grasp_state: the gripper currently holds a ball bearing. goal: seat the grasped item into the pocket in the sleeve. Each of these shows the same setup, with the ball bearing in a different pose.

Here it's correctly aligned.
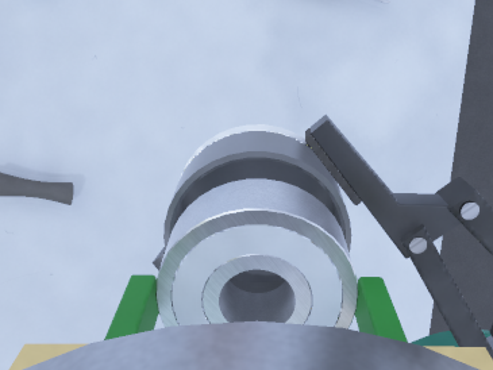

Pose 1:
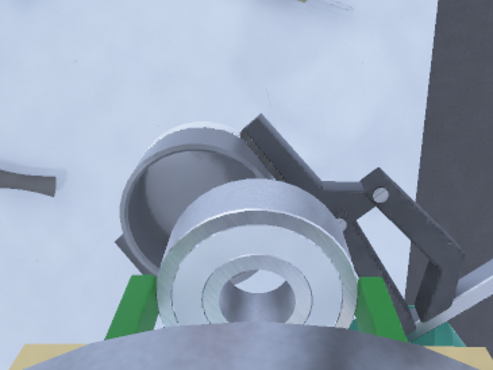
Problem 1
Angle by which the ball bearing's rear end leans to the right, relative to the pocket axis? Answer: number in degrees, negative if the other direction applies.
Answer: 0
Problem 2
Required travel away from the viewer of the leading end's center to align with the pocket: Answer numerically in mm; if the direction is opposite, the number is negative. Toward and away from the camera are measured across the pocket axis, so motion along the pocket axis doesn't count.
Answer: 8
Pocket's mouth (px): [200, 223]
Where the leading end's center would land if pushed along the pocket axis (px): [258, 207]

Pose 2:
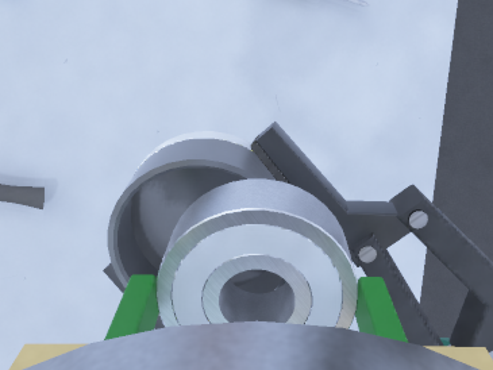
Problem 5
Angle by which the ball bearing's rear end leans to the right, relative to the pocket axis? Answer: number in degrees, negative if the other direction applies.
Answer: -1
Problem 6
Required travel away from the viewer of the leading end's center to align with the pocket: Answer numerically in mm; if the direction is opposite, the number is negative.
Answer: 3
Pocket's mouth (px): [203, 252]
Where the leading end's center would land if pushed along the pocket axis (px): [258, 249]

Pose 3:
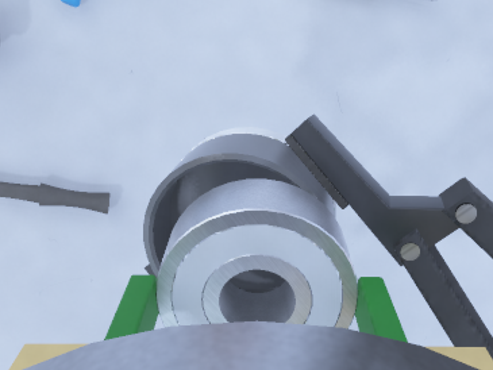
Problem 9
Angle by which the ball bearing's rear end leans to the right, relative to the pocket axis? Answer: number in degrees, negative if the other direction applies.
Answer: 8
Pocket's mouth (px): [236, 249]
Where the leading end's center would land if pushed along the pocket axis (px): [260, 253]

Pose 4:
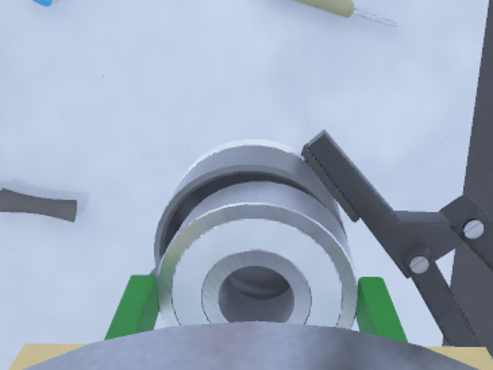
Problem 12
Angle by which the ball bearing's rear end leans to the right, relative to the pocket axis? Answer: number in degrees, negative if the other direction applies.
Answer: -3
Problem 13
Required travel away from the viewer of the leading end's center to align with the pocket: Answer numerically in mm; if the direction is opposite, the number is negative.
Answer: 0
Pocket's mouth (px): [251, 260]
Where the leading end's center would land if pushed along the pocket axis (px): [261, 261]

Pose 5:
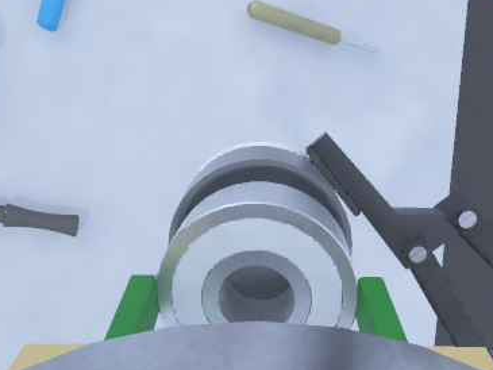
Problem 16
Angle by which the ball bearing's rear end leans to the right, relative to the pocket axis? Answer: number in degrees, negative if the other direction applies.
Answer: -3
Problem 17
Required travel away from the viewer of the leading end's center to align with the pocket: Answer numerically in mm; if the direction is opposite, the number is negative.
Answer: 0
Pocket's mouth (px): [260, 252]
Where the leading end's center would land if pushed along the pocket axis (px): [260, 251]
